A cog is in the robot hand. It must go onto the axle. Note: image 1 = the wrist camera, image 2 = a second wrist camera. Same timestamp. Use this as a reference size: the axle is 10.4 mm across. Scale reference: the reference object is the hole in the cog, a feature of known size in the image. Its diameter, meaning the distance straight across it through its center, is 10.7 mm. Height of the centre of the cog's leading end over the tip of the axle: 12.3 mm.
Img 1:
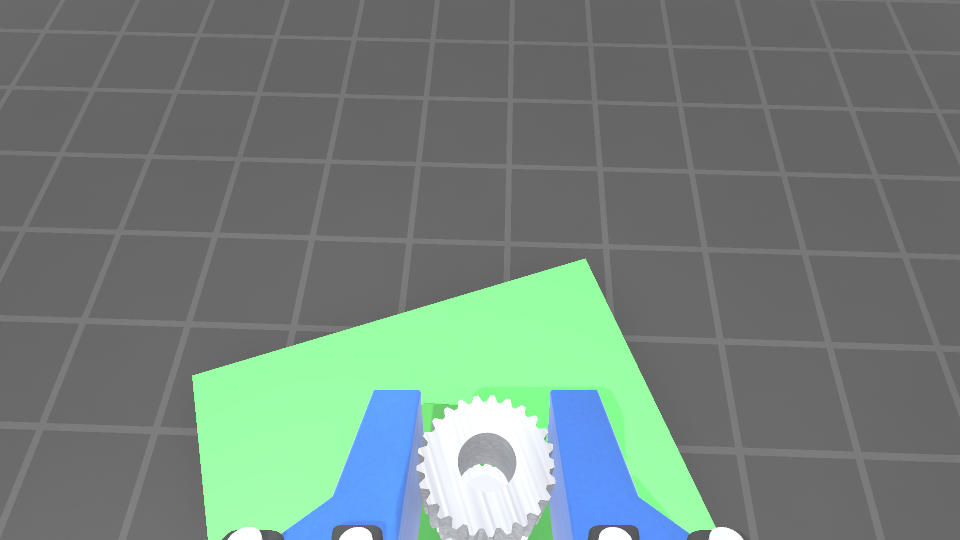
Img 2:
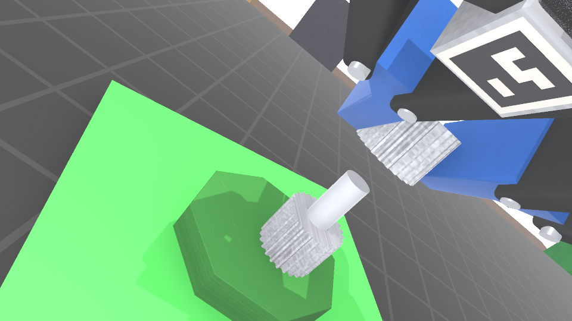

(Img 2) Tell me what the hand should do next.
Tilt the cog's back end 6° to the near side, pivoting on its leading end. Then slide it straight on.
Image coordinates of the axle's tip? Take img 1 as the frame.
(483, 498)
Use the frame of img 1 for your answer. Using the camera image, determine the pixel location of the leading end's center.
(483, 489)
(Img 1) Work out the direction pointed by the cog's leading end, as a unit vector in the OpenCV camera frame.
[-0.04, 0.57, 0.82]
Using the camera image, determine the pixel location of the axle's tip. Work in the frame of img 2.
(358, 181)
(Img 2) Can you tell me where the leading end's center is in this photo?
(384, 157)
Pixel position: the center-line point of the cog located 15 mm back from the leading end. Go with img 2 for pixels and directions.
(419, 124)
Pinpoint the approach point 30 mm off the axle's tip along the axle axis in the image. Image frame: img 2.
(426, 118)
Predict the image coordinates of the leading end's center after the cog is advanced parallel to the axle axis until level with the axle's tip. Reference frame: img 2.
(358, 181)
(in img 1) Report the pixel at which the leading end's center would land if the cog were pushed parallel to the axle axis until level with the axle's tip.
(483, 498)
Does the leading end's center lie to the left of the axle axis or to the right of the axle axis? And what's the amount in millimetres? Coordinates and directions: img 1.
0 mm
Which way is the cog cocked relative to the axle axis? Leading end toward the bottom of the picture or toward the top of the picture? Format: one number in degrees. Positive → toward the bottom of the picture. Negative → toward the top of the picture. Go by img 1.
+5
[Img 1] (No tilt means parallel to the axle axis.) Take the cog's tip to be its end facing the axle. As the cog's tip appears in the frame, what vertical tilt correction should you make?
Tip tilted up
